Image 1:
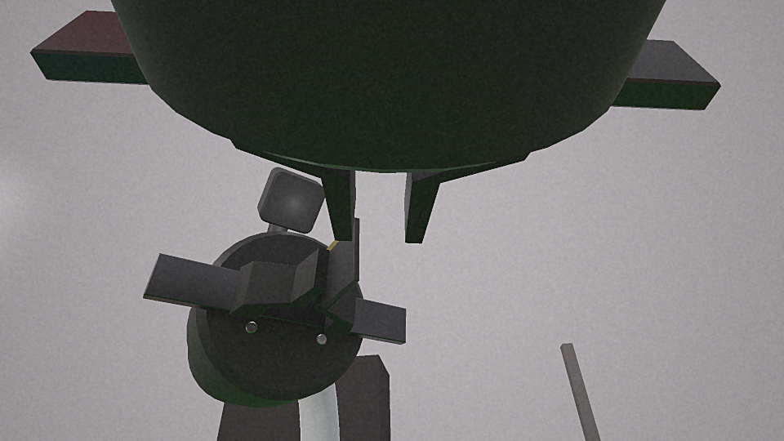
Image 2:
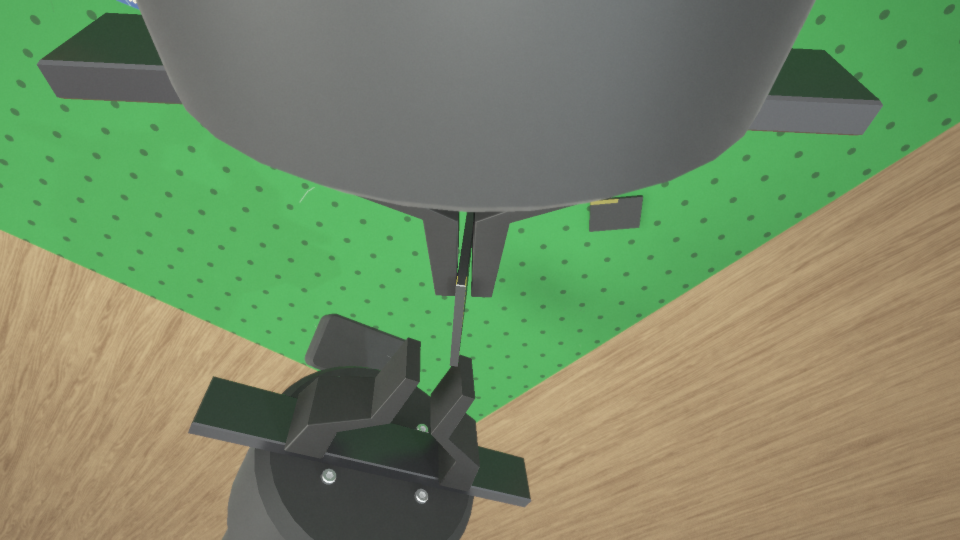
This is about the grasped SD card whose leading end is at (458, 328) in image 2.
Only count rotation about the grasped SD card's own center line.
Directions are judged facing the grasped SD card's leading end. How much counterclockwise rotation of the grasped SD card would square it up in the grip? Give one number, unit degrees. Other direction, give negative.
-4.2
